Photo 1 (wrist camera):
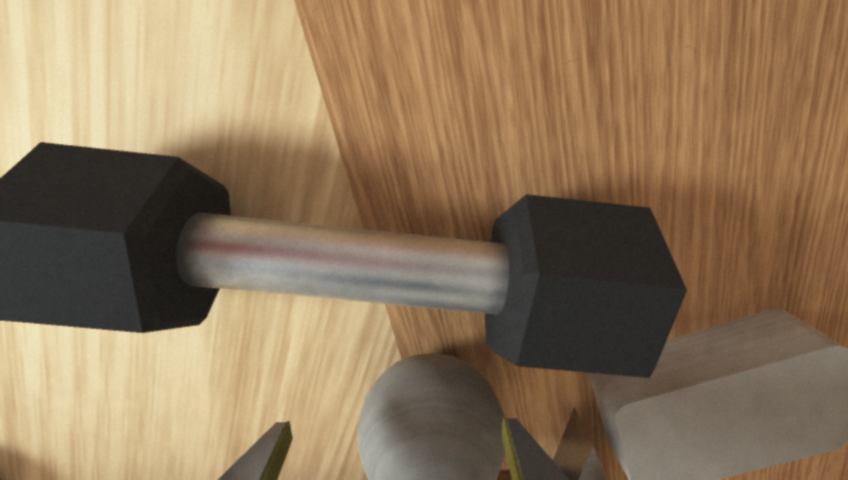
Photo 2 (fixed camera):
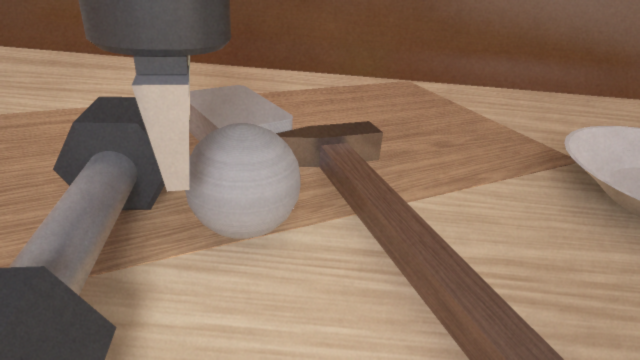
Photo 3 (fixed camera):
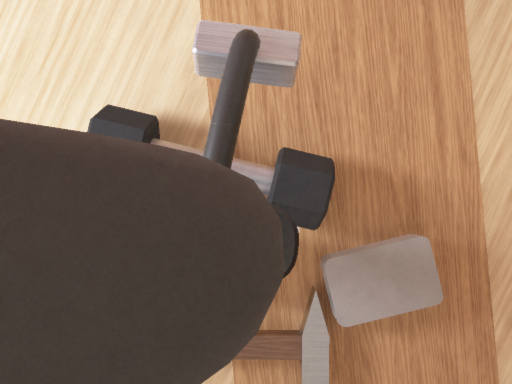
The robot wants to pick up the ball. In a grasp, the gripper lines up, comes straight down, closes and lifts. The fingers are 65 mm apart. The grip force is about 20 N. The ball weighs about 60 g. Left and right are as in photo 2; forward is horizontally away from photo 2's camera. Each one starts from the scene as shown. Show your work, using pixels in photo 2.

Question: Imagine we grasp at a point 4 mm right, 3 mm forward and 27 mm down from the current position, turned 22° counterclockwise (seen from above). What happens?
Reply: Open fingertips: (171, 170) and (226, 232)
Their height above the table: 26 mm
Way in: a finger hits the dumbbell at (158, 149).
Answer: A finger hits the dumbbell on the way in.

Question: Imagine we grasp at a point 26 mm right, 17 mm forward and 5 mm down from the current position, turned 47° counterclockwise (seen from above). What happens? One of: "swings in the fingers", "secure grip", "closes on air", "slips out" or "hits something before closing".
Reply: Open fingertips: (195, 131) and (305, 165)
Their height above the table: 48 mm
Way in: clear.
The fingers overlap it by 10 mm from their tips.
They meet a corner or a slope.
That's too steep for friction to hold.
Answer: slips out
